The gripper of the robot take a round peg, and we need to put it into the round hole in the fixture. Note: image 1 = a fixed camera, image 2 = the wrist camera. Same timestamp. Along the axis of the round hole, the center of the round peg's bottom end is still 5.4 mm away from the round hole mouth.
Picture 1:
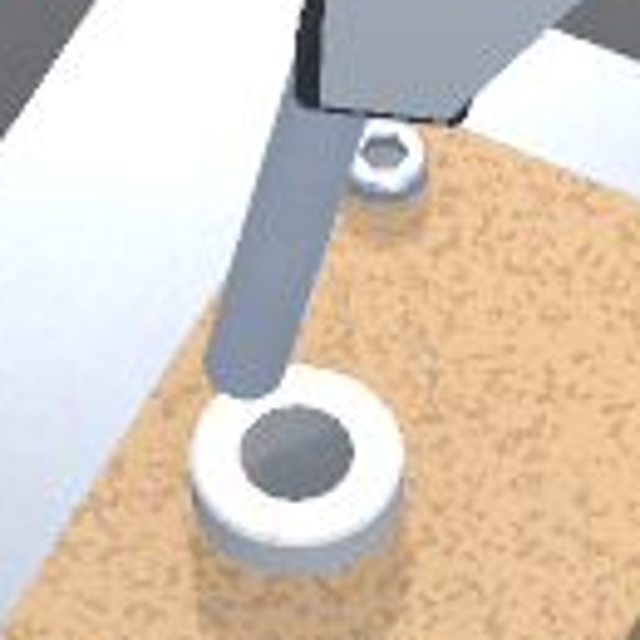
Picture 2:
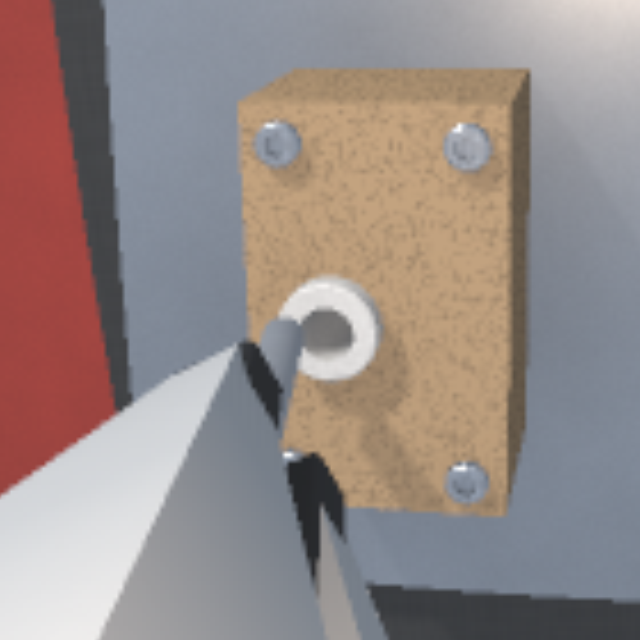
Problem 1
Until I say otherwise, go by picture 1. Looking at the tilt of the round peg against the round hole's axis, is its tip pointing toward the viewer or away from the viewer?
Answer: Away
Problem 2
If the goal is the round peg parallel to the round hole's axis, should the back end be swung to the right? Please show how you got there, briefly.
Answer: Tip at (243, 364)
20 mm back along its center line: (297, 194)
If it were straight, that would be at (234, 184)
The difference has a component of 62.4 px to the right
At about 16.2 px/mm, that's 62.4 / 16.2 = 3.9 mm
Its back end leans asin(3.9 / 20) = 11° that way, so its tip points to the left
So: No
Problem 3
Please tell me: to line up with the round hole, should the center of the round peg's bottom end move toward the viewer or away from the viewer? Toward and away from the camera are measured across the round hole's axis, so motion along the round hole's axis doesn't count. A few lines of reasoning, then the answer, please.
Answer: Picture 1: tip at (243, 364), round hole at (296, 452)
Picture 2: tip at (283, 336), round hole at (326, 334)
Let g be the gap along the axis, d the offset away from picture 1's camera, and s the offset to the right in picture 1
s ≈ -3.1 mm
In picture 1 it looks 5.8 mm out along the axis: 0.54 g + 0.84 d + 0.01 s = 5.8
In picture 2 it looks 3.4 mm out along the axis: 0.41 g - 0.41 d - 0.82 s = 3.4
Solving: g = 5.5 mm, d = 3.4 mm
So: Toward
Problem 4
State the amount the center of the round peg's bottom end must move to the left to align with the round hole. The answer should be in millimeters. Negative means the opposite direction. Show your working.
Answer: Tip at (243, 364), round hole at (296, 452)
Gap along the axis ≈ 5.4 mm
Pushed straight in, it lands at (246, 410)
Its miss has a component of 48.0 px to the left
Scale that way ≈ 15.34 px/mm
Offset = 48.0 / 15.34 = 3.1 mm
So: -3.1
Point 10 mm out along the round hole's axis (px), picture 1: (292, 367)
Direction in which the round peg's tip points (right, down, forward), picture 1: [-0.15, 0.54, 0.83]
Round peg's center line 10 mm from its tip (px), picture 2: (277, 359)
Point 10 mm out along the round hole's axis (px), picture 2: (308, 361)
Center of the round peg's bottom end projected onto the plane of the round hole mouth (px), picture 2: (294, 323)
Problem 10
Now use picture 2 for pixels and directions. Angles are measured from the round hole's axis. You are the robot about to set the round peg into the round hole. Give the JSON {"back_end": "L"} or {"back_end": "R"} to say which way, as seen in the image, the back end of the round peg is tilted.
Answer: {"back_end": "R"}
